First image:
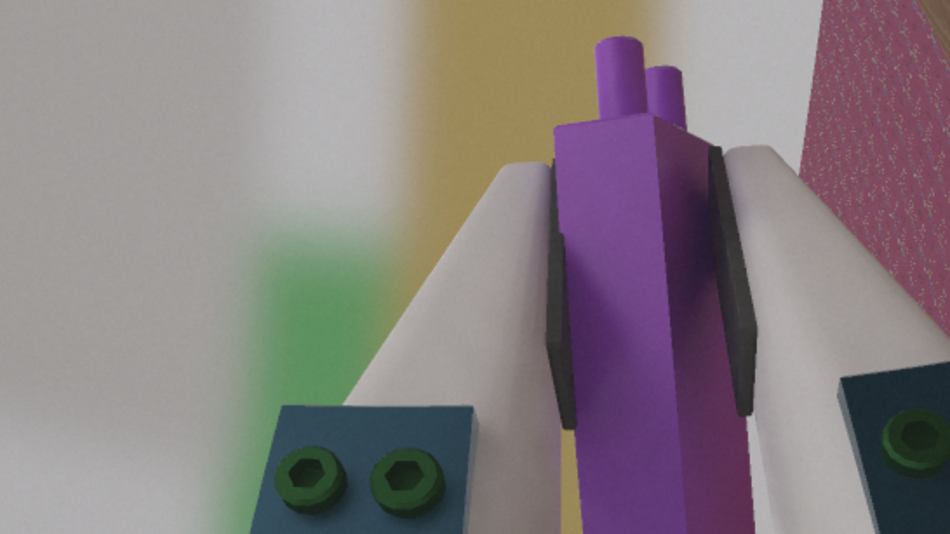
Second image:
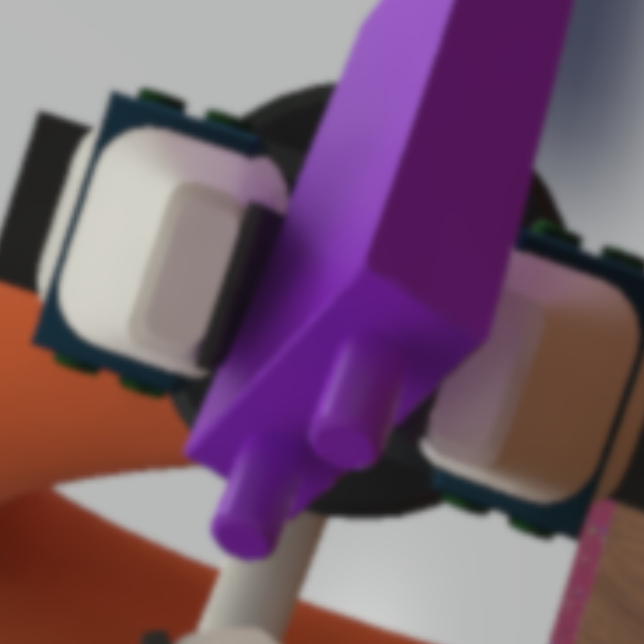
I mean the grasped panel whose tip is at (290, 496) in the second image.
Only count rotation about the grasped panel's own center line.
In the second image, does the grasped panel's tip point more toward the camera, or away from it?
Toward
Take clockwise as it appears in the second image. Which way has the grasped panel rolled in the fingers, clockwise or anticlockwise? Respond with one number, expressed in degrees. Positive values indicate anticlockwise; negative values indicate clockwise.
-19.0
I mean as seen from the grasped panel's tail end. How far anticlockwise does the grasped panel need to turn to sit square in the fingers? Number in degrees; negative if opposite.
-19.0
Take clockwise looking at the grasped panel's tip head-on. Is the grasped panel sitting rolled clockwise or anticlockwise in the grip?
Clockwise
